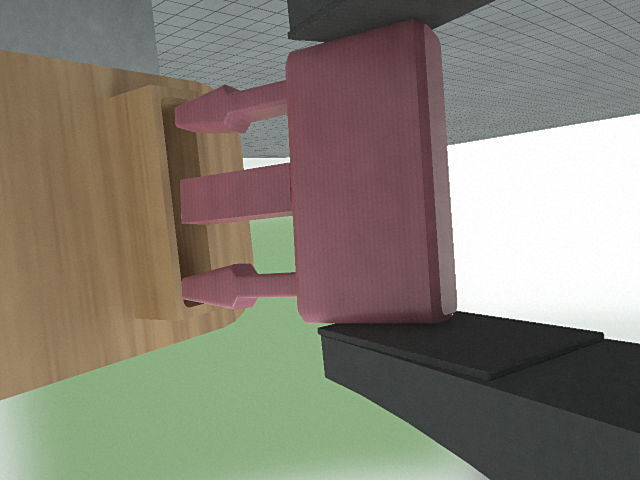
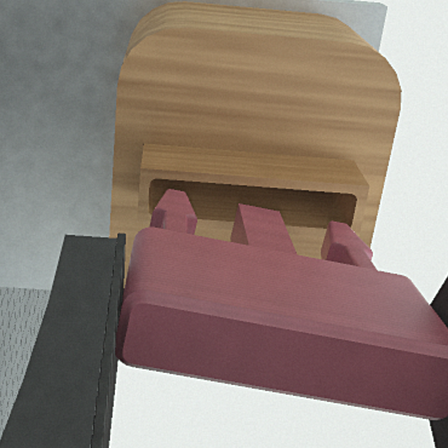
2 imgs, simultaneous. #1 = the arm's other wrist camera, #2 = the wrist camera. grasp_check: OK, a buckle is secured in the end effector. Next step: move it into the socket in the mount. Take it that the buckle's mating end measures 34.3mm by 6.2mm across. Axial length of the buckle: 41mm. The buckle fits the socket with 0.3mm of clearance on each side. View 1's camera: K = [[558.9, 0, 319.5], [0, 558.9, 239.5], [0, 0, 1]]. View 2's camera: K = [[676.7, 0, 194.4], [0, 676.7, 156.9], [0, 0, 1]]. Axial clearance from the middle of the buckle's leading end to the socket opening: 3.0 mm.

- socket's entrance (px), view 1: (188, 202)
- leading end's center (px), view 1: (191, 203)
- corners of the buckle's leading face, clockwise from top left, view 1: (174, 105), (200, 114), (208, 297), (182, 299)
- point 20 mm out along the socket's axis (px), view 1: (279, 191)
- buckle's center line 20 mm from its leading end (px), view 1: (296, 189)
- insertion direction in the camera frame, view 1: [-0.81, 0.05, 0.58]
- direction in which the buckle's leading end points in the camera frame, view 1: [-0.88, 0.07, 0.48]
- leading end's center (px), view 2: (254, 223)
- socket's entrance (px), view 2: (252, 204)
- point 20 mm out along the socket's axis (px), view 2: (266, 267)
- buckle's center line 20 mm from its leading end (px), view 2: (269, 275)
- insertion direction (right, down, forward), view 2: [-0.02, -0.38, 0.93]
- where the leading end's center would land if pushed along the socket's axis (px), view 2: (252, 215)
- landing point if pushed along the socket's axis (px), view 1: (179, 204)
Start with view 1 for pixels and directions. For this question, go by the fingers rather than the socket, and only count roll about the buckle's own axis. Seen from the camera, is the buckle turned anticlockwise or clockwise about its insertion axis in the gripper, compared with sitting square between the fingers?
Clockwise
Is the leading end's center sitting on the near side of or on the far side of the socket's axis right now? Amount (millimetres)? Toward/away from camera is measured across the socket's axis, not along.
2 mm to the near side
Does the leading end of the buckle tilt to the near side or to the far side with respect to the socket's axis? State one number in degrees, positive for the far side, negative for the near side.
-7
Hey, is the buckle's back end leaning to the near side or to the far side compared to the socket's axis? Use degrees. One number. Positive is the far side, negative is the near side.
7
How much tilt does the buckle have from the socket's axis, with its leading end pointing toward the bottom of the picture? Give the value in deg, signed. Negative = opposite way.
0
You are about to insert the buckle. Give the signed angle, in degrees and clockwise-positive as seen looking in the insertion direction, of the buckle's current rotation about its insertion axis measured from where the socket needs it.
+7°
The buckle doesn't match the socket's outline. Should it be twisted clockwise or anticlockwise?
anticlockwise
